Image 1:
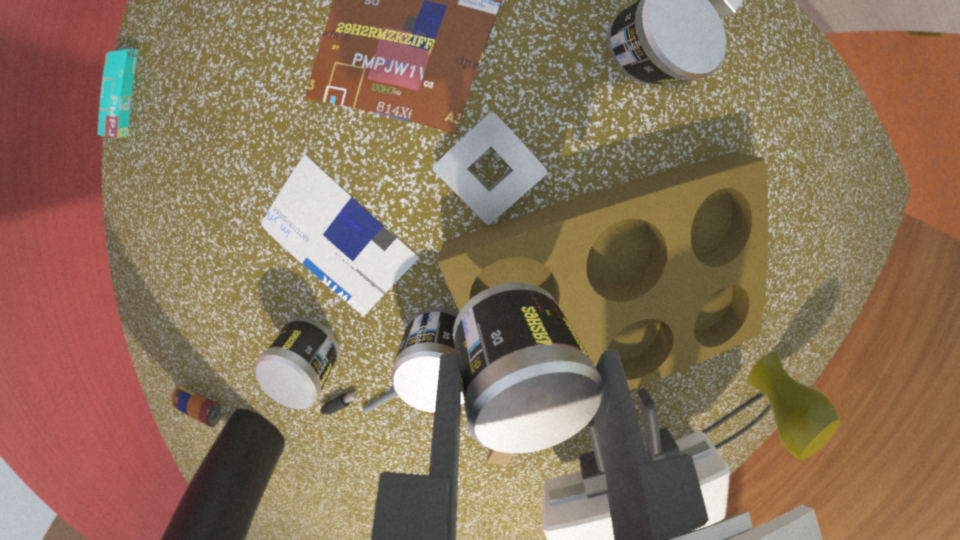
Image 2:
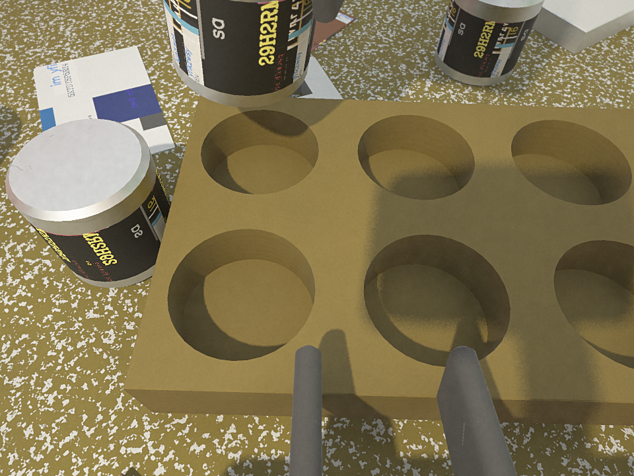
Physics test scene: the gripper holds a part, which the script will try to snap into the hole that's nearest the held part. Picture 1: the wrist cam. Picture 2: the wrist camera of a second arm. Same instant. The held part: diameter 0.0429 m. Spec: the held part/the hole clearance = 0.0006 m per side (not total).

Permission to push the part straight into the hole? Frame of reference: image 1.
No. Tilt the part's back end 8.4 degrees left and 5.6 degrees to the near side, pivoting on its leading end. Move the part 5.1 mm right and 6.4 mm to the far side. Then guide it straight in.
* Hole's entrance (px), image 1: [515, 299]
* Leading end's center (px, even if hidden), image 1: [507, 326]
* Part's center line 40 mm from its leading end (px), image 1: [535, 404]
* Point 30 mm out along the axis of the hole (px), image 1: [521, 335]
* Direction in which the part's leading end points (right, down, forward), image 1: [-0.16, -0.47, 0.87]
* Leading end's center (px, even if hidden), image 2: [242, 61]
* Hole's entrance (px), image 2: [260, 149]
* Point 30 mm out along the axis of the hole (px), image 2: [252, 80]
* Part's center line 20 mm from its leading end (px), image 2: [242, 4]
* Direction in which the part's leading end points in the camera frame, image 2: [-0.15, 0.44, 0.88]
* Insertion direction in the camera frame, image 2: [-0.03, 0.56, 0.83]
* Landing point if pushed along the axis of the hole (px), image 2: [251, 135]
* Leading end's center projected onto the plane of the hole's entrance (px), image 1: [502, 289]
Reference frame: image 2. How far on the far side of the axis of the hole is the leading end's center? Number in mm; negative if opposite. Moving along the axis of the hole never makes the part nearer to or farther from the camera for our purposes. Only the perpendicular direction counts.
7.8
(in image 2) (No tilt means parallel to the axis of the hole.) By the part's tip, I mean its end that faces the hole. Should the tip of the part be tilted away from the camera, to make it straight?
No
